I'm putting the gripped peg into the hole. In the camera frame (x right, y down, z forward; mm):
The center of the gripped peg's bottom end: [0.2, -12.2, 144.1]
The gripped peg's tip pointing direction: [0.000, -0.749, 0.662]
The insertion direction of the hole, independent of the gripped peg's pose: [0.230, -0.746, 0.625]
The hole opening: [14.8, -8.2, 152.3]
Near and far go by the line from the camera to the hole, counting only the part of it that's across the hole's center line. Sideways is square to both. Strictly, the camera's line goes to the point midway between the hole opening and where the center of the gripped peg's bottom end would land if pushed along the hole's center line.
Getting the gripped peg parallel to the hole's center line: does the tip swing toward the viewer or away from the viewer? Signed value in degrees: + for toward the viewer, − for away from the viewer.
+3.6
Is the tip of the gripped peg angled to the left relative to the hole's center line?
yes
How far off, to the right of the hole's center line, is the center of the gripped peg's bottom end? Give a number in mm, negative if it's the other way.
-14.9
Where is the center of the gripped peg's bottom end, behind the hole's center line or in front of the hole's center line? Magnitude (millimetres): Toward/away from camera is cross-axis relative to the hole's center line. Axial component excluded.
in front, 6.7 mm
